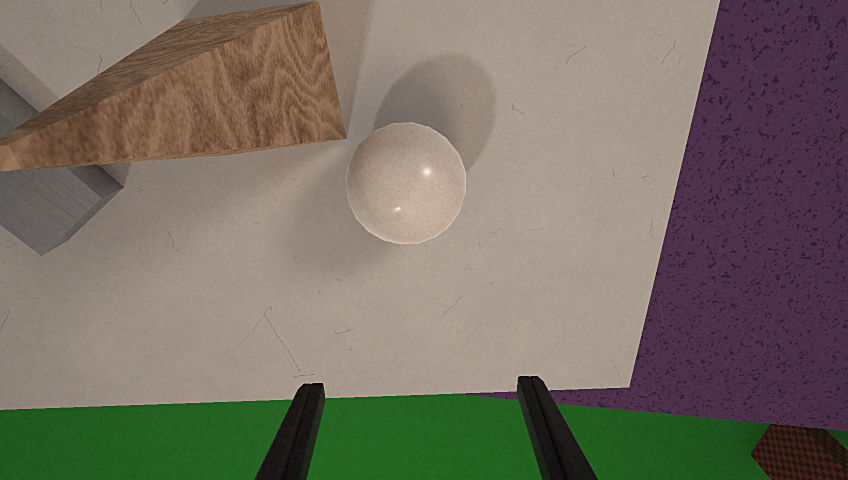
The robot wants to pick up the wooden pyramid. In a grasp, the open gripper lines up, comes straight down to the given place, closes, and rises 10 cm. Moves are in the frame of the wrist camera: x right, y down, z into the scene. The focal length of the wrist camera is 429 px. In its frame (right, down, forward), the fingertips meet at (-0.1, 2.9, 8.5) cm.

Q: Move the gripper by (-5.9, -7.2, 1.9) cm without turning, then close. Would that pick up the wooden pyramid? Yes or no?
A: Yes

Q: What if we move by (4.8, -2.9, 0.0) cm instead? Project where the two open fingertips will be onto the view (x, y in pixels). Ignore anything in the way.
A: (570, 241) and (760, 236)

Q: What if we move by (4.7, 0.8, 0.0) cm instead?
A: (561, 429) and (751, 422)

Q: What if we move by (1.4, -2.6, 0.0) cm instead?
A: (393, 260) and (584, 255)

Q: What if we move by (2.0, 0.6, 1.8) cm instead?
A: (425, 389) and (584, 383)
